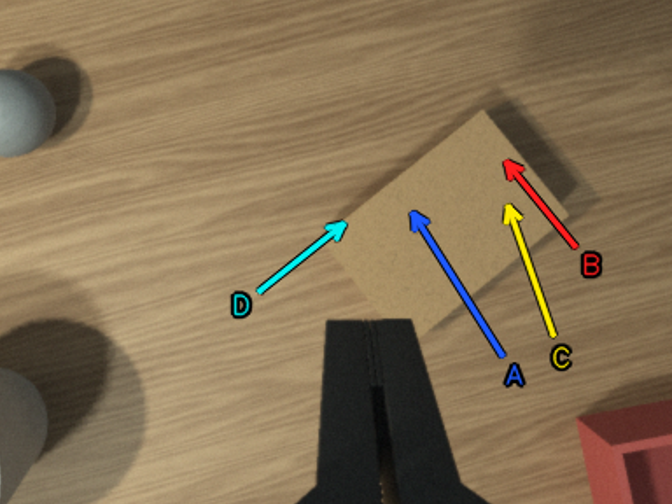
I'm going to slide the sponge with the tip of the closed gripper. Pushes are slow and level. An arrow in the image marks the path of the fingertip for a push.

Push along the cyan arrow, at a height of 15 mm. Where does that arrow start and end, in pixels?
From (259, 290) to (343, 224)

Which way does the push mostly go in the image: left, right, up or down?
right

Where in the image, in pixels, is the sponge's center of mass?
(439, 226)

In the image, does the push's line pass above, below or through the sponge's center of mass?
Above it

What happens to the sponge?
It slides, and turns clockwise by about 15° (seen from above).
